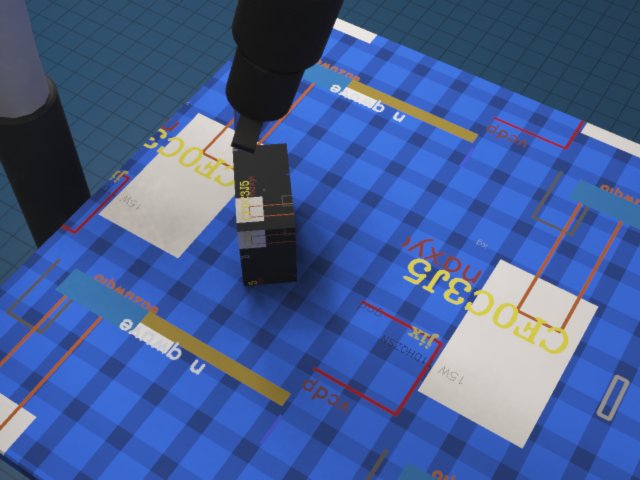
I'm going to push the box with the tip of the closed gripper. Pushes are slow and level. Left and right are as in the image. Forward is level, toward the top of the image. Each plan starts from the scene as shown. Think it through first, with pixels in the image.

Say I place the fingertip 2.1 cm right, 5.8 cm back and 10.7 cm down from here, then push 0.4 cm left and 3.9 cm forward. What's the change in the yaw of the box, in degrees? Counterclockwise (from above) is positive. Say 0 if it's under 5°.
Center of mass: (265, 214)
Path: (268, 268) to (266, 235)
The line of the push goes through the center of mass.
That leaves almost no lever to turn it.
Answer: 0

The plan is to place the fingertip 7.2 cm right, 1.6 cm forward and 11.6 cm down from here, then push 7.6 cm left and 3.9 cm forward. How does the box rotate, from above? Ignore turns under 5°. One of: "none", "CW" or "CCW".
Center of mass: (265, 214)
Path: (322, 213) to (248, 182)
Looking along the push, its line passes 2.6 cm right of the center of mass.
Pushing on the right turns it counterclockwise.
Answer: CCW
